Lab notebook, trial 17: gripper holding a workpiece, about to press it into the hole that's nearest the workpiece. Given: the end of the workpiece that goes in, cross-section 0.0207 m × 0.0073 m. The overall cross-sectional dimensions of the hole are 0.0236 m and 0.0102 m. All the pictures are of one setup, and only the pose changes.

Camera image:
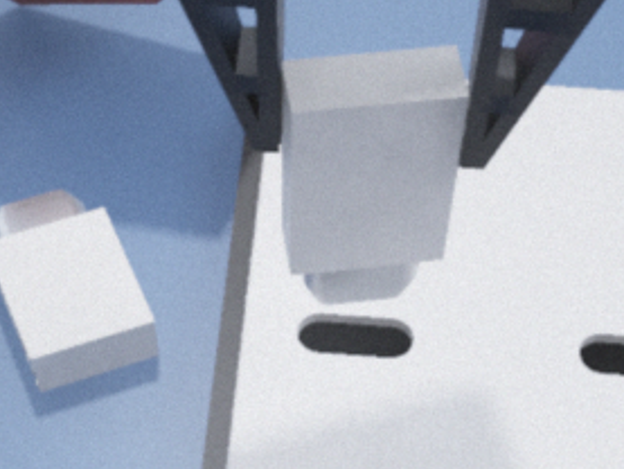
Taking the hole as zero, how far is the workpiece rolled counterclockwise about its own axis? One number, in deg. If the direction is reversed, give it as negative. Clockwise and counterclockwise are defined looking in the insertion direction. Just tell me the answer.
13

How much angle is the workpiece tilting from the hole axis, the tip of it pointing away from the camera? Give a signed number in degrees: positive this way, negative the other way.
0

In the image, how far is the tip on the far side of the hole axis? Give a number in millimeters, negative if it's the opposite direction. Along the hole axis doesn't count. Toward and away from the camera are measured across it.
-9.1

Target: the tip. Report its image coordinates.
[358, 289]

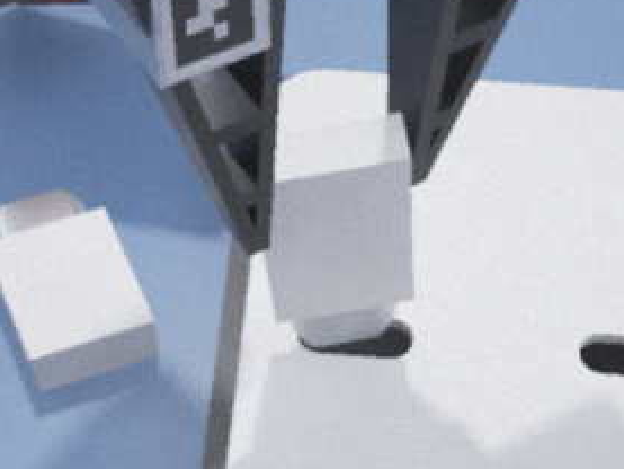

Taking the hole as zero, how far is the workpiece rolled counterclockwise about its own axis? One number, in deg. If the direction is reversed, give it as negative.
12

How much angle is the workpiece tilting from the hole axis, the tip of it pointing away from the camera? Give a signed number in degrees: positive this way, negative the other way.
0

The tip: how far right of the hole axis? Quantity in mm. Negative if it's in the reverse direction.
-2.1

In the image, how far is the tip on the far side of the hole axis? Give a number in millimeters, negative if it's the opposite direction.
-0.8

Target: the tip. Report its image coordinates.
[345, 329]

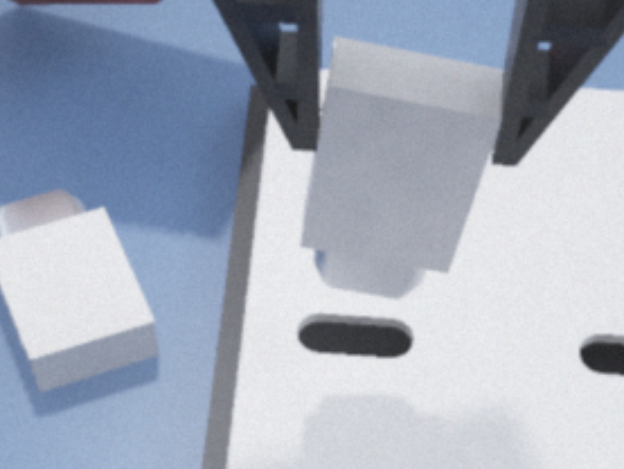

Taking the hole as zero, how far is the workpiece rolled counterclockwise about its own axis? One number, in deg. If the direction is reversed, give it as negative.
0

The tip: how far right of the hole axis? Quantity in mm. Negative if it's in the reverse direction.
1.1

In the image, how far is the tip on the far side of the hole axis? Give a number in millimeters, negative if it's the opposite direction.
-4.3

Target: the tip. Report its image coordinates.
[364, 281]

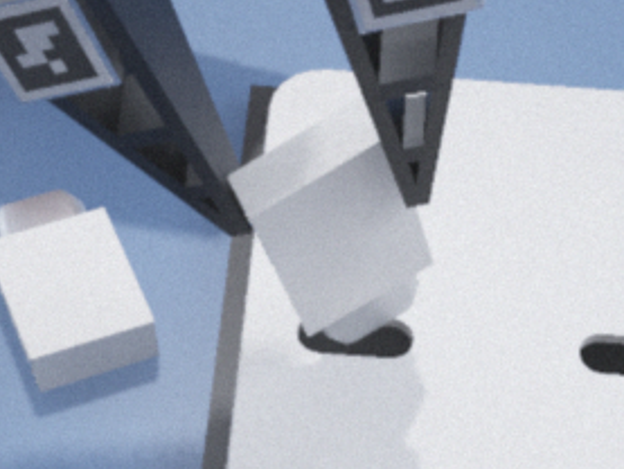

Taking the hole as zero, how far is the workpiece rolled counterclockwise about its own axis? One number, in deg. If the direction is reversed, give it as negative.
27

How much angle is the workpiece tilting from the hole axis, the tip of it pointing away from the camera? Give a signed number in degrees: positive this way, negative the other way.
6

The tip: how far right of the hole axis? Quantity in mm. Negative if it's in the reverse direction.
3.5

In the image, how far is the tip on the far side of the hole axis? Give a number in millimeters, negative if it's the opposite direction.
0.5

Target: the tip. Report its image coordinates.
[374, 315]

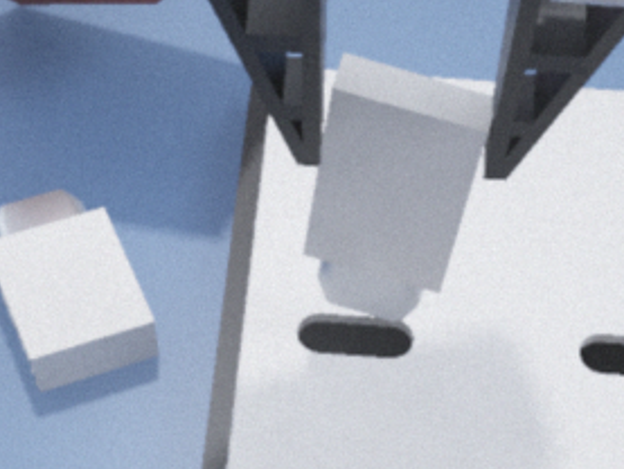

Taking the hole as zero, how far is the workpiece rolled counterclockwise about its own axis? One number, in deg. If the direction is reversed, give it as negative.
-8

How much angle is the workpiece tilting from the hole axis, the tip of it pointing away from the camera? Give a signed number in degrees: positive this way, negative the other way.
-9

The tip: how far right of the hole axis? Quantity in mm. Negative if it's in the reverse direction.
1.5

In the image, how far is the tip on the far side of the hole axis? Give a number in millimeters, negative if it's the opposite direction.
1.9

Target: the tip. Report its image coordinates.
[365, 303]

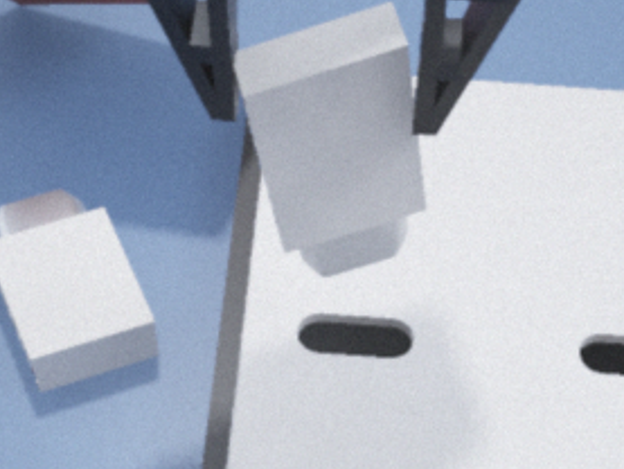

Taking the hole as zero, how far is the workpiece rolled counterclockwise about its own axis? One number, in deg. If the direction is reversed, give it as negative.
17

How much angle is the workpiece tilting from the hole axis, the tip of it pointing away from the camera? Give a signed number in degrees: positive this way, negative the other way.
-1

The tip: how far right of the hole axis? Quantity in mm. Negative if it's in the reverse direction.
-0.6

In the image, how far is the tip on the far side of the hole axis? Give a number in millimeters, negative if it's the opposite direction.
3.9

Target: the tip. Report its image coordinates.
[357, 256]

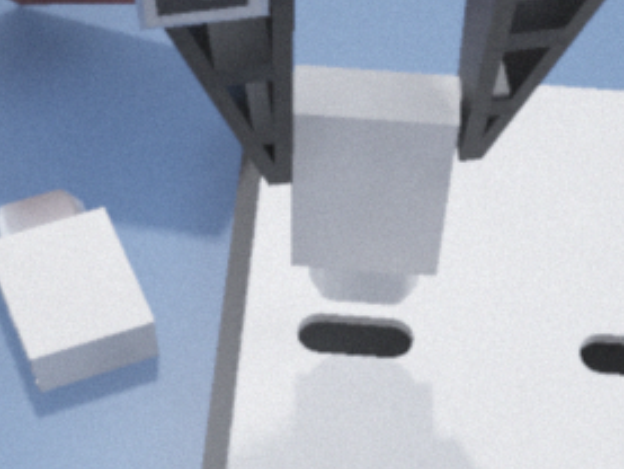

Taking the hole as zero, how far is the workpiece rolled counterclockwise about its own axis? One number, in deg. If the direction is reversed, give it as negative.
0

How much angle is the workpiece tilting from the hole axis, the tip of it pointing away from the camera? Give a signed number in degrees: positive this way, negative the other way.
0

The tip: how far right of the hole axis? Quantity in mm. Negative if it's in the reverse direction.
0.8

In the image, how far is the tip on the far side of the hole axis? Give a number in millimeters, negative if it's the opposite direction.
-0.1

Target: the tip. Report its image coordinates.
[362, 291]

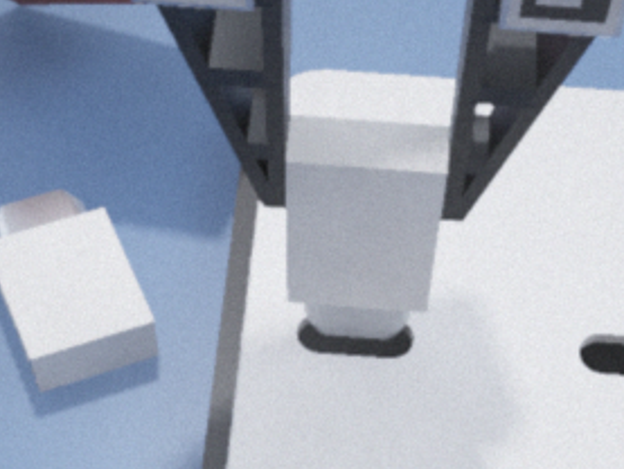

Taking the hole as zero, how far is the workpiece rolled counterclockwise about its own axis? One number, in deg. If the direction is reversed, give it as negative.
0

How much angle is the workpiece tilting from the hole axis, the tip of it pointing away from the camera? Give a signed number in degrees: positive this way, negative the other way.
0

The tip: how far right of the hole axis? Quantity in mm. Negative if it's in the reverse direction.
0.0

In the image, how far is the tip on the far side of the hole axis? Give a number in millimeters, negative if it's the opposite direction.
0.0

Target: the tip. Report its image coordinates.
[356, 324]
